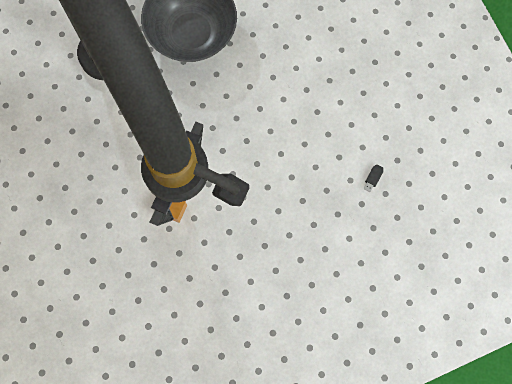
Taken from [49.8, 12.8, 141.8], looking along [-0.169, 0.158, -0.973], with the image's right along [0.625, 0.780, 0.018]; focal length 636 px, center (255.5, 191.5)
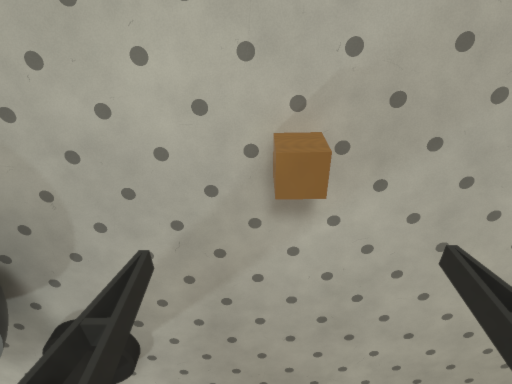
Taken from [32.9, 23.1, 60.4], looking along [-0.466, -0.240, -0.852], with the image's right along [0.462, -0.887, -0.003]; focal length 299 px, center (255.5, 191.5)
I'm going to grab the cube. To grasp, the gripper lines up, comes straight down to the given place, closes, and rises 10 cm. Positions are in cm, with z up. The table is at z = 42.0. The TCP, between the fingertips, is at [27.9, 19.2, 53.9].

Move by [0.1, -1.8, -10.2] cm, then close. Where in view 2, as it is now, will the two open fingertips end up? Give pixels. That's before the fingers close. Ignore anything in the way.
[233, 145] and [375, 142]

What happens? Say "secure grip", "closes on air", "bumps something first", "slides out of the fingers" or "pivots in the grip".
secure grip

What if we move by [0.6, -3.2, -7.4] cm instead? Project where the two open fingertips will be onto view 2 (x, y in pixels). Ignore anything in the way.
[257, 171] and [421, 167]

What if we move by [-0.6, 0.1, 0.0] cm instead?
[142, 271] and [424, 266]
